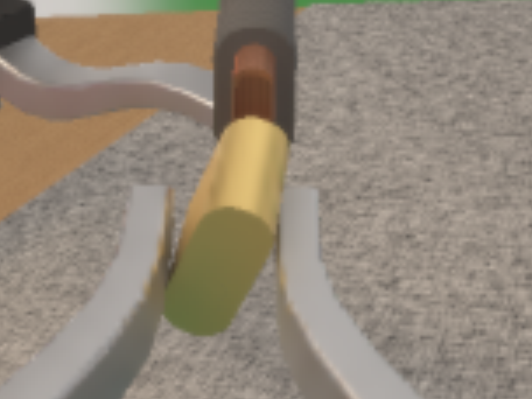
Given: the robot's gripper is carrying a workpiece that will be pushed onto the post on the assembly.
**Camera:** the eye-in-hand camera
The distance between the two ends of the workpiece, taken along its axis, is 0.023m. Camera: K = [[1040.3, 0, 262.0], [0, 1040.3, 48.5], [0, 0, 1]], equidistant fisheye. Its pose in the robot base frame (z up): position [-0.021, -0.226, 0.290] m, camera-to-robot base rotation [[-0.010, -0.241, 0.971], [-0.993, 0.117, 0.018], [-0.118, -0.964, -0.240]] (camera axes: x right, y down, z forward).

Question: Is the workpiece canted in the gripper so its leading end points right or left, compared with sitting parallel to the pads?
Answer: Right

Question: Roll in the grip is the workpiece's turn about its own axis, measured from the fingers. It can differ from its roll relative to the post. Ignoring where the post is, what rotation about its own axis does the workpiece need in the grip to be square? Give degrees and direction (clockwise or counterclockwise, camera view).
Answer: 22° counterclockwise

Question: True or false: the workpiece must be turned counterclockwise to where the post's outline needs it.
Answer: True

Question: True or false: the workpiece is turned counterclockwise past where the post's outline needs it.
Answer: False

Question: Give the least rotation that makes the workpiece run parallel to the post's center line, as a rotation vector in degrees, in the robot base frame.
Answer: [-1, -1, 6]

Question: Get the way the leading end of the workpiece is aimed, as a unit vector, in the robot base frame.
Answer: [0.96, -0.15, 0.22]

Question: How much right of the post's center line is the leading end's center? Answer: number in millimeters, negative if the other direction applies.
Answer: -2.0

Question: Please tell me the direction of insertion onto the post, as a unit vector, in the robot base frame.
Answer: [0.97, -0.05, 0.23]

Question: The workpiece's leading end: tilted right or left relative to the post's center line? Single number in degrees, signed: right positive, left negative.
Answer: 6

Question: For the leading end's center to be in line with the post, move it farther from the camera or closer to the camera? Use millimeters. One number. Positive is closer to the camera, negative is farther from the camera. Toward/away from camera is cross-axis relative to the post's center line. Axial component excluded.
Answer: 0.9
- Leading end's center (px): [237, 181]
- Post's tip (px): [253, 123]
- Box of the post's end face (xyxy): [232, 68, 274, 174]
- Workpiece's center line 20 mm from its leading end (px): [218, 262]
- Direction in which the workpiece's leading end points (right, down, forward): [0.12, -0.46, 0.88]
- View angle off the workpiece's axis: 36 degrees
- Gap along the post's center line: 15.8 mm
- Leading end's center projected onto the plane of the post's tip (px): [241, 126]
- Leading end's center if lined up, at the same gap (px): [250, 177]
